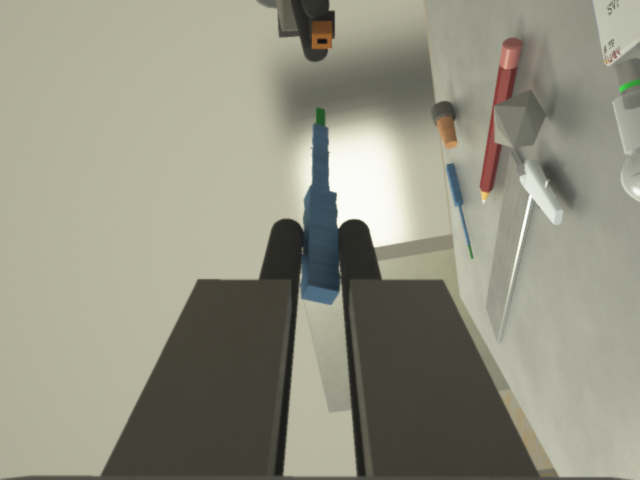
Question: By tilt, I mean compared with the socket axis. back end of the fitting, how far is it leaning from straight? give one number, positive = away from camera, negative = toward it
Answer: +2.2°
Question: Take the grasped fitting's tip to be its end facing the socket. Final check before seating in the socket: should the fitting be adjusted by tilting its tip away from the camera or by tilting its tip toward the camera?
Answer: It should be adjusted by tilting its tip 2.2° away from the camera.
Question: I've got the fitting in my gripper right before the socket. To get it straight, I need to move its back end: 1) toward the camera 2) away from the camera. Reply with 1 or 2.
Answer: 1
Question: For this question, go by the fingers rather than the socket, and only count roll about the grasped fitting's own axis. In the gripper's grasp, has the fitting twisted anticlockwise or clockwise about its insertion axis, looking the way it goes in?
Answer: Clockwise
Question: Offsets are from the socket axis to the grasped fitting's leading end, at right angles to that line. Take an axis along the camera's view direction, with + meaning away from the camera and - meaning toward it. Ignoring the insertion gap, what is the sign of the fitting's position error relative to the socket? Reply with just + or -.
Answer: +
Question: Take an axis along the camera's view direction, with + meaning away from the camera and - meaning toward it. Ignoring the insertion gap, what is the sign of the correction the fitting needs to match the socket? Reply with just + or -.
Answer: -
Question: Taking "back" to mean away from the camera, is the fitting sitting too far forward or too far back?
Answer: too far back
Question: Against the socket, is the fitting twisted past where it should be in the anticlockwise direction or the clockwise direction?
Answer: clockwise
